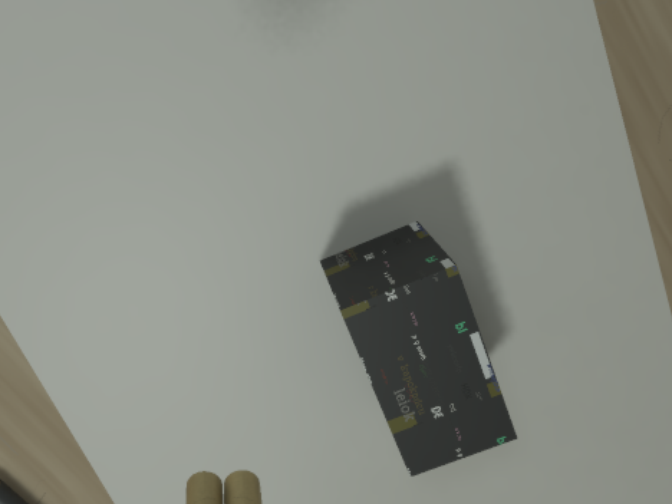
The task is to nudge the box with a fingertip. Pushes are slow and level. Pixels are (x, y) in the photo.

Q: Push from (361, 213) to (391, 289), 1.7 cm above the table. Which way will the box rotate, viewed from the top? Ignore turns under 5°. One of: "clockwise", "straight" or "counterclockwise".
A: straight
